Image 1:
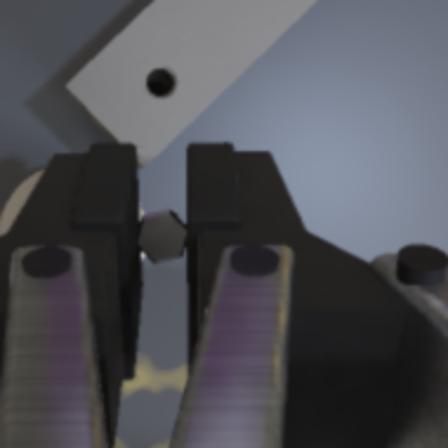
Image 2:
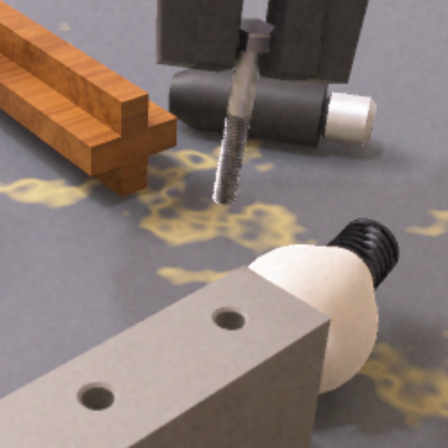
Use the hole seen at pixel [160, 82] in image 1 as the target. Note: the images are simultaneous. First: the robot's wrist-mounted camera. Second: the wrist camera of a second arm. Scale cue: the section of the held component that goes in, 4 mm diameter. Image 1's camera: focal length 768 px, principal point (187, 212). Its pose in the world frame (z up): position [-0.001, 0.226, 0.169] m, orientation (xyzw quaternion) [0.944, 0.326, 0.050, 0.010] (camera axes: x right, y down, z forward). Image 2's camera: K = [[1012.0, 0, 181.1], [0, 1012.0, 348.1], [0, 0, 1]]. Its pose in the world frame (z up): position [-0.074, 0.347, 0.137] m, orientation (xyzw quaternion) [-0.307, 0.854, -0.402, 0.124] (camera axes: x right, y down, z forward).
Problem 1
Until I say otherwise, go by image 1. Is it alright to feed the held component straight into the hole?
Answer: No. Swing the held component's top 5° right, pivoting on its leading end. Move the held component 0.9 mm left and 23.4 mm up in the image. Then guide it straight in.
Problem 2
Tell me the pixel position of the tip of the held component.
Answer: (168, 221)
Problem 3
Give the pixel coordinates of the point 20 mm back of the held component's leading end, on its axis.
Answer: (164, 230)
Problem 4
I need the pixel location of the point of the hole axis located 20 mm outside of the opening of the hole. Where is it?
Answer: (167, 65)
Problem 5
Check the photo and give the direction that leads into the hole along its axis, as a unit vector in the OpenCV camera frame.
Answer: [-0.09, -0.05, 0.99]
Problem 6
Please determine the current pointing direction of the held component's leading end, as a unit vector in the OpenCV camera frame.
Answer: [0.00, -0.05, 1.00]
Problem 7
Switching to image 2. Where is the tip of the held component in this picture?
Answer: (223, 200)
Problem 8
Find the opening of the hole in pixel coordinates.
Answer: (230, 318)
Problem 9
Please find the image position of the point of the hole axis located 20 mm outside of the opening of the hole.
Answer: (239, 210)
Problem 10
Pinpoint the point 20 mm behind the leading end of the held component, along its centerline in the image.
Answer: (242, 92)
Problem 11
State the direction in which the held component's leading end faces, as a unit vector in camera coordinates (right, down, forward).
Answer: [-0.12, 0.76, 0.64]
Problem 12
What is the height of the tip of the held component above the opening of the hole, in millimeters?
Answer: 7.1
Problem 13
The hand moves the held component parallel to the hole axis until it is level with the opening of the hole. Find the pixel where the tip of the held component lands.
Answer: (221, 234)
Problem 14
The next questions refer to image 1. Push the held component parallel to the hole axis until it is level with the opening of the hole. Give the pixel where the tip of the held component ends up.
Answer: (165, 218)
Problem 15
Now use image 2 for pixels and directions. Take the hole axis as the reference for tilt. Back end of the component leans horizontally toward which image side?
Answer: Right
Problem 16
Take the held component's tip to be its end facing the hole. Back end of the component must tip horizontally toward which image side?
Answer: Left
